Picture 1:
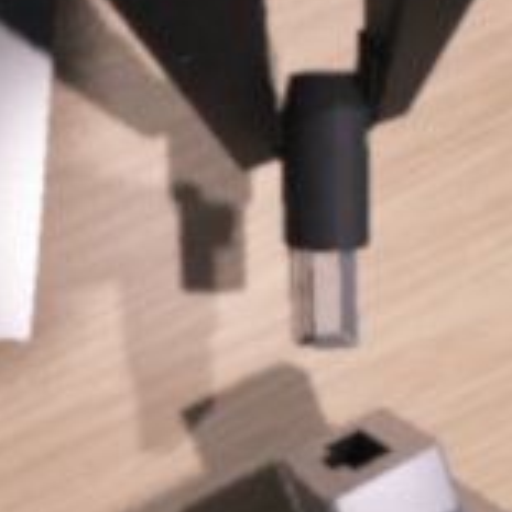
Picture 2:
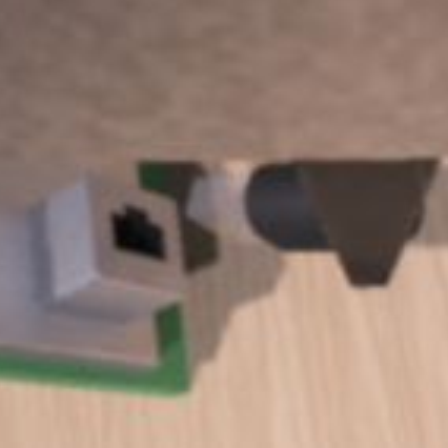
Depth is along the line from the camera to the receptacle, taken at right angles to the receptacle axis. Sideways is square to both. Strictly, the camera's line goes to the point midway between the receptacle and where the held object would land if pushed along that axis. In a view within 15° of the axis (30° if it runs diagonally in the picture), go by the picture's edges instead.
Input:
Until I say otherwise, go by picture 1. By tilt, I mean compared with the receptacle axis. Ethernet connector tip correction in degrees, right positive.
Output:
18
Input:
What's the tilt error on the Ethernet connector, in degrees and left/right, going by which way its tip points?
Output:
18° left
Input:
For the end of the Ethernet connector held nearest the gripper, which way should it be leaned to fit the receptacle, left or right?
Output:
left
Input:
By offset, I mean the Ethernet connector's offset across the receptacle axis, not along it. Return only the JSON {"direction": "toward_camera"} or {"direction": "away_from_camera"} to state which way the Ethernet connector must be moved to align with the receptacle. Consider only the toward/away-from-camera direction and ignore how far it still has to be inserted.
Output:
{"direction": "toward_camera"}
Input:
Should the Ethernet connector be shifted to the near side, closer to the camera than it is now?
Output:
Yes
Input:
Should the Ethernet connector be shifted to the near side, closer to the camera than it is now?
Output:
Yes
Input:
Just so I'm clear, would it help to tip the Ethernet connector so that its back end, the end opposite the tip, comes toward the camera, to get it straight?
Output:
Yes
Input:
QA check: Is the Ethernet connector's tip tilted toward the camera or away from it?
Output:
The tip is tilted 7° toward the camera.
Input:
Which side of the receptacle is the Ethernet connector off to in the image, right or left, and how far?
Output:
Right, 2 mm
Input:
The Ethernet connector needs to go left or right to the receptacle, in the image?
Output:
Left
